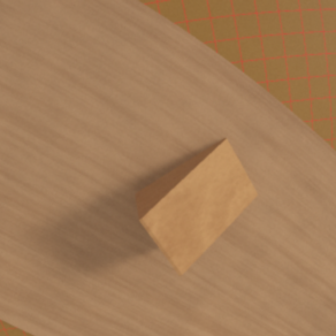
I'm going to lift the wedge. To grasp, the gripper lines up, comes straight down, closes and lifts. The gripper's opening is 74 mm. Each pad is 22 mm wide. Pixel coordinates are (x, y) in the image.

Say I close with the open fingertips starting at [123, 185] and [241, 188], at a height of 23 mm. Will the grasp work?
No
